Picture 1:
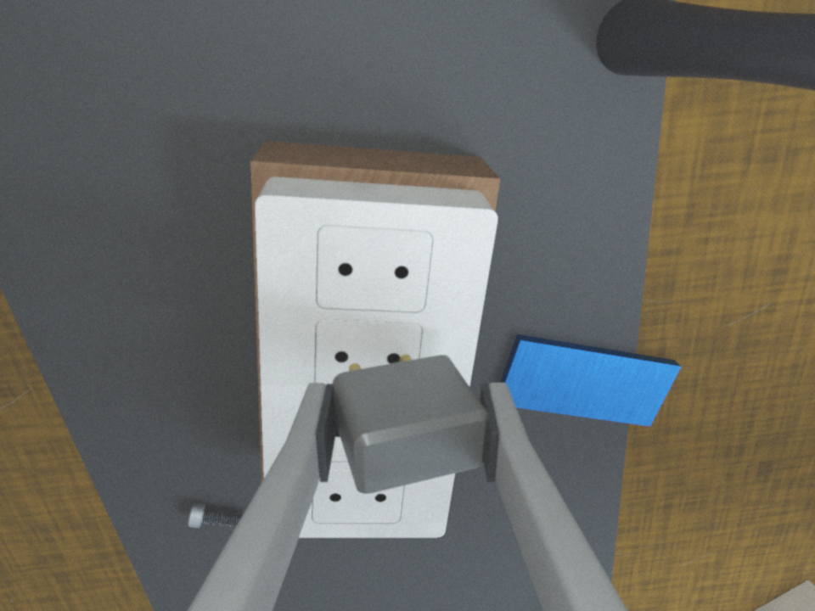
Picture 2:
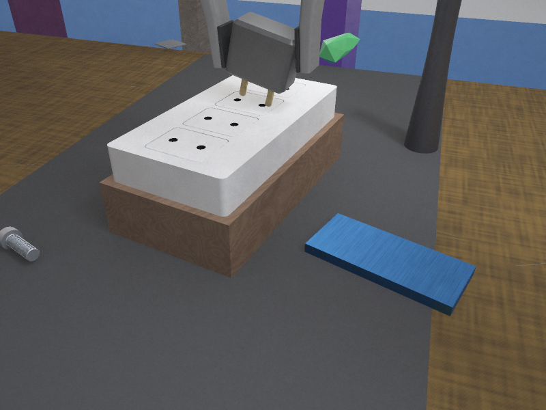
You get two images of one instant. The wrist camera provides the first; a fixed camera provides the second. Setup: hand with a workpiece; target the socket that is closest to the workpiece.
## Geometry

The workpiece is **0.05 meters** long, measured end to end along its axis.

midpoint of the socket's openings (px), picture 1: (367, 357)
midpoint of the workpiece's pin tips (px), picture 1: (379, 362)
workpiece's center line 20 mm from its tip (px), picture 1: (395, 395)
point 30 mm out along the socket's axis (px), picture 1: (369, 408)
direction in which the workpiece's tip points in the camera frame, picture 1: [-0.31, -0.46, 0.83]
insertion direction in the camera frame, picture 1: [-0.08, -0.46, 0.89]
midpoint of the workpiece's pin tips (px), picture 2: (255, 99)
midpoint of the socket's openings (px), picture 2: (249, 102)
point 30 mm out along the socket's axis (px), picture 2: (248, 57)
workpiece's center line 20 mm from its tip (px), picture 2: (261, 71)
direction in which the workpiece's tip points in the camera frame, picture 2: [-0.21, 0.74, 0.63]
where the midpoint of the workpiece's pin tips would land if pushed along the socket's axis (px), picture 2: (255, 103)
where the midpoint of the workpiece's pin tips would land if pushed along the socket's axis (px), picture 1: (379, 358)
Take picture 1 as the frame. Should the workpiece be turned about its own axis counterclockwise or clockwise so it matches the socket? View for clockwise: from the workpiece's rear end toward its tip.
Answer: clockwise
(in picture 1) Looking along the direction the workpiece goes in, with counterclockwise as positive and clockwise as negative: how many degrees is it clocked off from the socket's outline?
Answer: 5.1°
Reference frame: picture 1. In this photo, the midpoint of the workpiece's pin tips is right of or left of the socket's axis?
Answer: right
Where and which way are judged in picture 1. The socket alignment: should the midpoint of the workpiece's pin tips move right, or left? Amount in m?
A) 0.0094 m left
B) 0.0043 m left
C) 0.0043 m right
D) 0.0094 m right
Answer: B
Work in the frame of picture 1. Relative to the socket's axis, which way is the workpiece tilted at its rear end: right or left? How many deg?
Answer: 13.3 degrees right
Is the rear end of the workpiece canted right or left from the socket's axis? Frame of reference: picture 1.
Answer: right
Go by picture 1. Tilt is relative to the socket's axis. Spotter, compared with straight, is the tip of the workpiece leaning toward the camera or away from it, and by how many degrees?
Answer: Toward the camera, 2.0°
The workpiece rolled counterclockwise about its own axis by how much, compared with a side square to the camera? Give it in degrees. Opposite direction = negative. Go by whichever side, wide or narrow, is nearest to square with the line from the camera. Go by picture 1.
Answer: -20.2
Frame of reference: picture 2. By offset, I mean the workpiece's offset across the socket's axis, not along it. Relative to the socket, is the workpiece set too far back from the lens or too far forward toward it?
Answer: Too far forward toward the lens, 2.4 mm.
